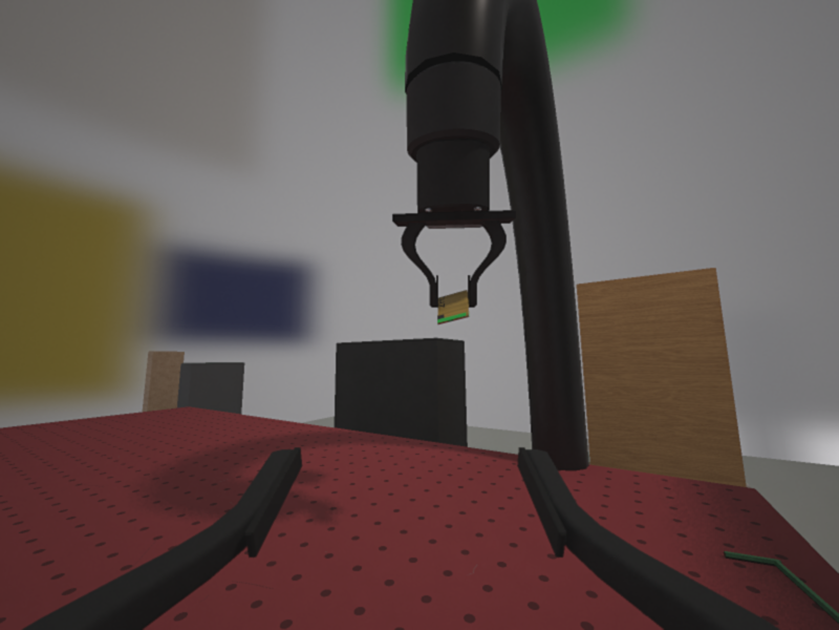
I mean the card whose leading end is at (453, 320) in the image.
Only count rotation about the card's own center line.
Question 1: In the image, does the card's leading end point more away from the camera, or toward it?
toward
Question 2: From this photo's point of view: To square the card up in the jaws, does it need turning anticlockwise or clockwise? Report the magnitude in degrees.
18 deg clockwise
